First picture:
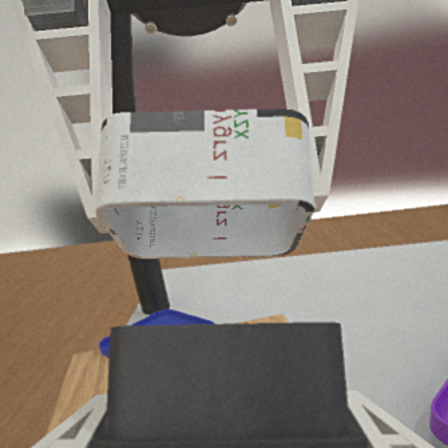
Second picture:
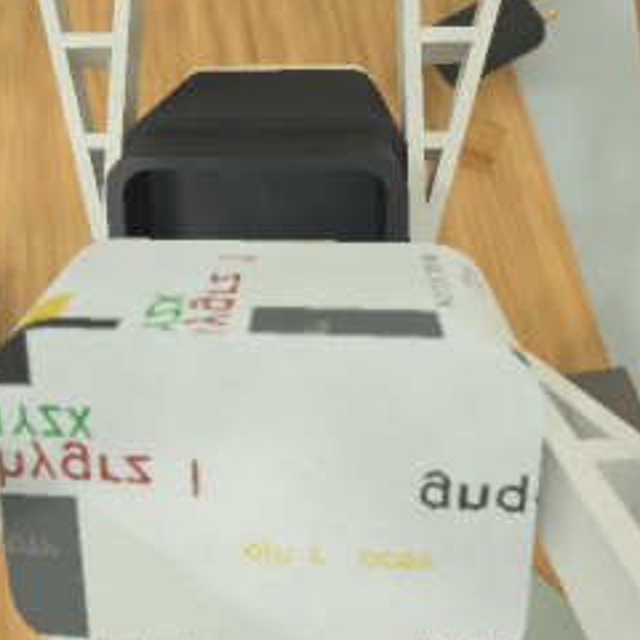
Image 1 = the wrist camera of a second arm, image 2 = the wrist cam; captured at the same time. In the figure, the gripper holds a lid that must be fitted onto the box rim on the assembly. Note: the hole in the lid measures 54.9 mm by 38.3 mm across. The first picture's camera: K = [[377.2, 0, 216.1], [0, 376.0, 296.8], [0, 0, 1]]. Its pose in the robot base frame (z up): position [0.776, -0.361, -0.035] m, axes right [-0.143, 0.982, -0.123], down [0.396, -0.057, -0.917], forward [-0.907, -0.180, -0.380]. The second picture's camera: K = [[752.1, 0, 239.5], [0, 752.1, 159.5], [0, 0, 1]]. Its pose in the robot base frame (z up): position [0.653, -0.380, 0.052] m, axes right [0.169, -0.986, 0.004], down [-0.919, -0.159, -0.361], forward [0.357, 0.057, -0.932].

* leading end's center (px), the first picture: (207, 234)
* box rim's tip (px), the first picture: (225, 334)
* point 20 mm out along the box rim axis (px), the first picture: (223, 264)
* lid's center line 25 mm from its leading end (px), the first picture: (207, 162)
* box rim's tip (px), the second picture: (254, 256)
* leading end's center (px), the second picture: (271, 379)
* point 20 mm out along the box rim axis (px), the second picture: (244, 303)
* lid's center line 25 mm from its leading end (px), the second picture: (257, 498)
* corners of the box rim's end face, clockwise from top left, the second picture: (102, 157), (407, 157), (401, 353), (116, 346)
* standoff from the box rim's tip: 31.8 mm
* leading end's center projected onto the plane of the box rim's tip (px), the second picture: (280, 289)
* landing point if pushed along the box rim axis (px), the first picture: (208, 337)

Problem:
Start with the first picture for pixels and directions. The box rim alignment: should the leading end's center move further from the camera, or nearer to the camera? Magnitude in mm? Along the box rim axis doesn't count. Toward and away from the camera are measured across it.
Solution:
nearer, 6.5 mm

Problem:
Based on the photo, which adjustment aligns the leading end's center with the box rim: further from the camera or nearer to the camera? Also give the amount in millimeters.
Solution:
nearer, 6.5 mm

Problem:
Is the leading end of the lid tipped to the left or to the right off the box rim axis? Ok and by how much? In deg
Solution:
left, 1°

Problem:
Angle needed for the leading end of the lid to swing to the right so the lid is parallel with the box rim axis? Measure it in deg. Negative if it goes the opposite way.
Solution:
+1

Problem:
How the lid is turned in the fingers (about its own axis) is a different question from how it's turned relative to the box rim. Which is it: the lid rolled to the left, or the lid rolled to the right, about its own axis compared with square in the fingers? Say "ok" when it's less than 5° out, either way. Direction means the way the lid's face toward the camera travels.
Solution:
ok

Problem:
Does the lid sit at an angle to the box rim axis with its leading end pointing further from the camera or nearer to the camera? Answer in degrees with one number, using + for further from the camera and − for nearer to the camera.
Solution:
-1

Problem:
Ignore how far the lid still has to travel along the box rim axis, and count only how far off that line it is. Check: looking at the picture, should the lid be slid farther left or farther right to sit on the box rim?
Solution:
Farther right

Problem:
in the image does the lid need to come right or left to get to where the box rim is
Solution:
right

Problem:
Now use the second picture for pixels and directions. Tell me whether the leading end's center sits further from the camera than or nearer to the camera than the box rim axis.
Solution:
further

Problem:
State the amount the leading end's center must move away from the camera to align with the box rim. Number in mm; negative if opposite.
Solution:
-5.6

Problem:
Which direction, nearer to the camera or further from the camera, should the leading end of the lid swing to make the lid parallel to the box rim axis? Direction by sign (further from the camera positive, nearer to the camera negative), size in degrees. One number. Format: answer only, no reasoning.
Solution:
+1
